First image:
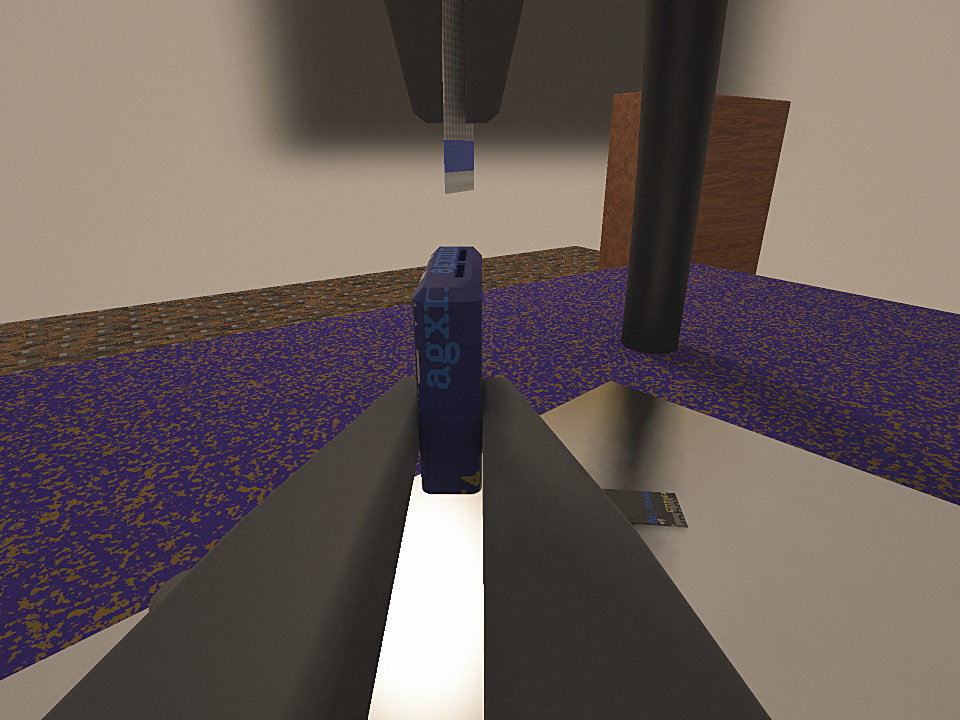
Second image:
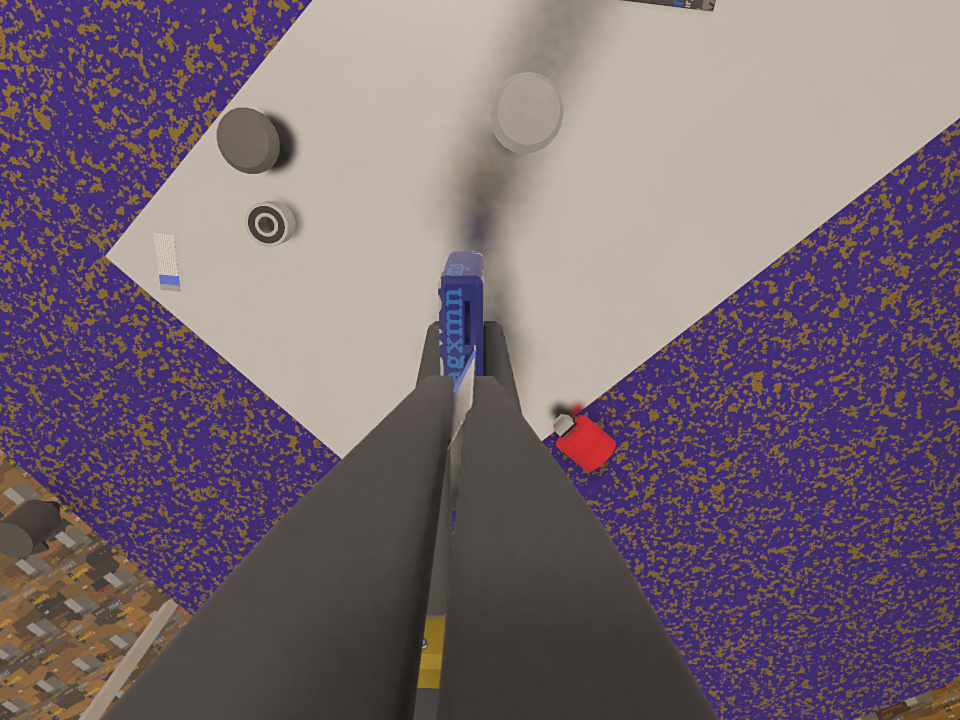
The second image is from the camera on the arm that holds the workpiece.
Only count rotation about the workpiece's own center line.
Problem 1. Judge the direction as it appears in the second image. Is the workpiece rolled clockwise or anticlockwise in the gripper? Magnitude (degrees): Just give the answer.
clockwise, 26 degrees

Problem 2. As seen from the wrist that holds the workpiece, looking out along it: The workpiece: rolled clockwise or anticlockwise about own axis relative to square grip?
clockwise

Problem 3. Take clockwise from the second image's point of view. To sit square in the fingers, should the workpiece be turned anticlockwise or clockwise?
anticlockwise
